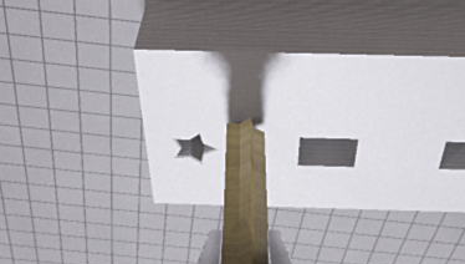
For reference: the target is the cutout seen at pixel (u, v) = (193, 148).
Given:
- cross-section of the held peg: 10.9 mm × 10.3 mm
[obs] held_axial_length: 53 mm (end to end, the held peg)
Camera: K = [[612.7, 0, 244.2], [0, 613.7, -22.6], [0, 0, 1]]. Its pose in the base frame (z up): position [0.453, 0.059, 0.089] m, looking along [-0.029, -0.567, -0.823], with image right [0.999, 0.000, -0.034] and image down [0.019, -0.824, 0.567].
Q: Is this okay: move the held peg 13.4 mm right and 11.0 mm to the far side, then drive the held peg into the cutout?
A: Not yet. That move goes the wrong way. Shift the held peg 13.4 mm left and 11.0 mm to the far side. Then slide it straight in.
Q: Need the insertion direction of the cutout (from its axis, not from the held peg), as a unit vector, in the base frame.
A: [0.00, 0.00, -1.00]
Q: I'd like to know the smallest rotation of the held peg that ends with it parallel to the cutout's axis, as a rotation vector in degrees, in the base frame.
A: [1, -2, 0]
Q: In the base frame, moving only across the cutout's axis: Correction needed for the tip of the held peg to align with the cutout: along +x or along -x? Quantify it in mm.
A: -x, 14.2 mm
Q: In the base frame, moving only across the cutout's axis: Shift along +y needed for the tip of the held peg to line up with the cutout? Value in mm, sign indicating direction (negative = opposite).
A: -9.8
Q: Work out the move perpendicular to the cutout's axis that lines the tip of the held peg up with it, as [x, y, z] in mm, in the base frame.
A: [-14.2, -9.8, 0.0]
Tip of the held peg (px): (243, 131)
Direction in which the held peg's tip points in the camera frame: [0.00, -0.55, 0.84]
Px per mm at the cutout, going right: 3.6
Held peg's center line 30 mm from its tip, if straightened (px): (239, 233)
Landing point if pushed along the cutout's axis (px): (243, 126)
